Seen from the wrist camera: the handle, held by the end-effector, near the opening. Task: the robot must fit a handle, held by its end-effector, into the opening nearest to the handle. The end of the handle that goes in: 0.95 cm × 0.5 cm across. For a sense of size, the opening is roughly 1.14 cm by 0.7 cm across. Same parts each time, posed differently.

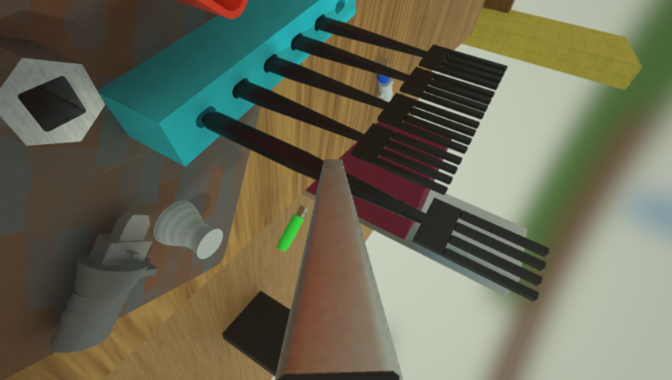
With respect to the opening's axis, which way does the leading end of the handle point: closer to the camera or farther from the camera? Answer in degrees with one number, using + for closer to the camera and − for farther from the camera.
0
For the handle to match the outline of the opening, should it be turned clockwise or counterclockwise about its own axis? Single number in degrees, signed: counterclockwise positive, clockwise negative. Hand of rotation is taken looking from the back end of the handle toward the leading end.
0
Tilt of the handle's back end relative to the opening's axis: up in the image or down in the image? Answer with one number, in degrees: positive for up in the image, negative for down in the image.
0
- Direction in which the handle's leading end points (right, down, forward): [-0.86, -0.41, 0.30]

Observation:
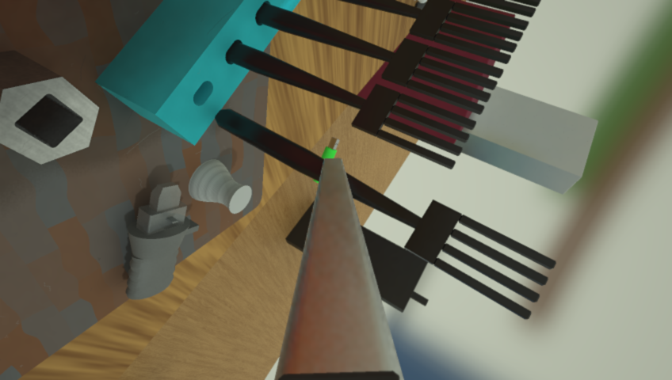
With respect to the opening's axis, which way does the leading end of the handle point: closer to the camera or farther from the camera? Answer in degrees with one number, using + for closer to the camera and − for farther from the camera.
-6
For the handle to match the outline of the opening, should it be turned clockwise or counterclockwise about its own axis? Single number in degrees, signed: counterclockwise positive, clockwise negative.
1
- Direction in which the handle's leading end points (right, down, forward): [-0.80, -0.45, 0.40]

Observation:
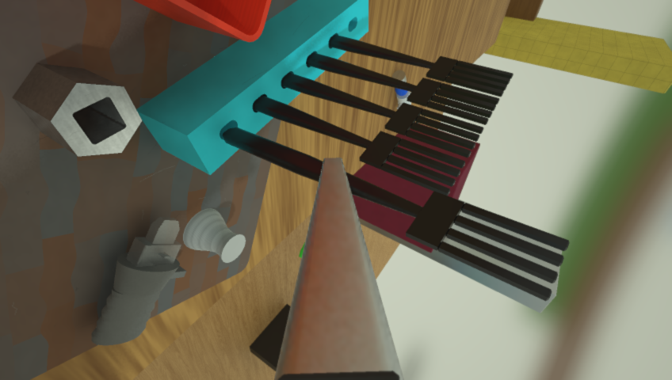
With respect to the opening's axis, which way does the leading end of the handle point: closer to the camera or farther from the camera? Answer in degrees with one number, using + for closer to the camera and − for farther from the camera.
-8
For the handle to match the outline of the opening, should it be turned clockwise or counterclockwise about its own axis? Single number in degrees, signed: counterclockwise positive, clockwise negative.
0
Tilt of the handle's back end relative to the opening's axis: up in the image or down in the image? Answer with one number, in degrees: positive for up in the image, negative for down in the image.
1
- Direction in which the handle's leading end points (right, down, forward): [-0.78, -0.34, 0.52]
